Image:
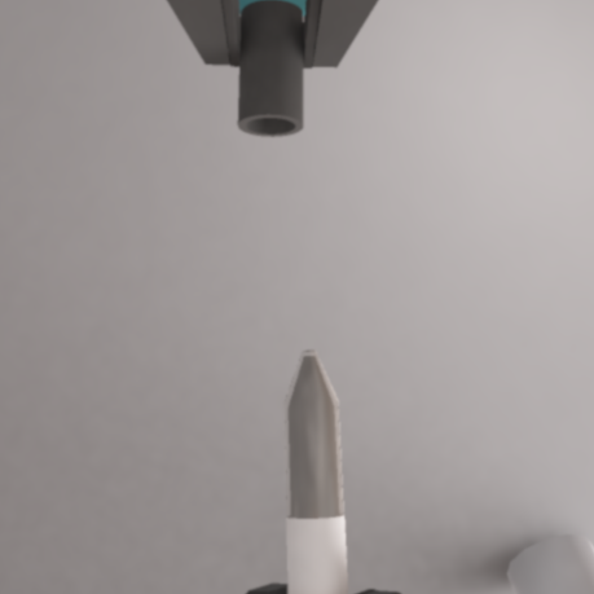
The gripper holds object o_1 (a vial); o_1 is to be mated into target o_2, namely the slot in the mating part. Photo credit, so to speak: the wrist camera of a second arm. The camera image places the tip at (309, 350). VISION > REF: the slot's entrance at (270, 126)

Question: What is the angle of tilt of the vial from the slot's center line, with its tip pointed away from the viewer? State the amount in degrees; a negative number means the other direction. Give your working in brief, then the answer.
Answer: Tip at (309, 350)
30 mm back along its center line: (317, 577)
If it were straight, that would be at (309, 575)
The difference has a component of 2.2 px toward the viewer
At about 1.59 px/mm, that's 2.2 / 1.59 = 1.4 mm
Its rear end leans asin(1.4 / 30) = 3° that way, so its tip points away from the viewer
Answer: 3

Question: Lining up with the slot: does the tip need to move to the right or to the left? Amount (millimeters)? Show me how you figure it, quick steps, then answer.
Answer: Tip at (309, 350), slot at (270, 126)
Gap along the axis ≈ 37.4 mm
Pushed straight in, it lands at (308, 116)
Its miss has a component of 37.9 px to the right
Scale that way ≈ 5.96 px/mm
Offset = 37.9 / 5.96 = 6.4 mm
Answer: 6.4 mm left

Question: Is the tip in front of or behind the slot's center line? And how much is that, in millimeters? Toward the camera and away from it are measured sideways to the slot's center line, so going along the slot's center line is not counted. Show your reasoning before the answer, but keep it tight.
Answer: Tip at (309, 350), slot at (270, 126)
Gap along the axis ≈ 37.4 mm
Pushed straight in, it lands at (308, 116)
Its miss has a component of 10.1 px toward the viewer
Scale that way ≈ 2.03 px/mm
Offset = 10.1 / 2.03 = 5.0 mm
Answer: 5.0 mm in front

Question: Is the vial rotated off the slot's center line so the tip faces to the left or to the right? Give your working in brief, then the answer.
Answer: Tip at (309, 350)
30 mm back along its center line: (317, 577)
If it were straight, that would be at (309, 575)
The difference has a component of 7.7 px to the right
At about 7.29 px/mm, that's 7.7 / 7.29 = 1.1 mm
Its rear end leans asin(1.1 / 30) = 2° that way, so its tip points to the left
Answer: Left
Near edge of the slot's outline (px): (270, 117)
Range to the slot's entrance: 13.3 cm
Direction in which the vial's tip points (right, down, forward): [-0.03, -0.94, 0.35]
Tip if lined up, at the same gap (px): (267, 352)
